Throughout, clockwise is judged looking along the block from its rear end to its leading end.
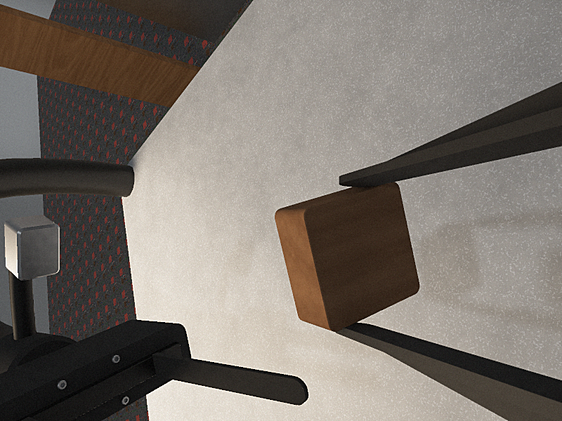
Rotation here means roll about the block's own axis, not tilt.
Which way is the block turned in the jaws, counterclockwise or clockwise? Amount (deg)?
Counterclockwise, 19°

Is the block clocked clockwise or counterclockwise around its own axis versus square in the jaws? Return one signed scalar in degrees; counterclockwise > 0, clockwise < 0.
19
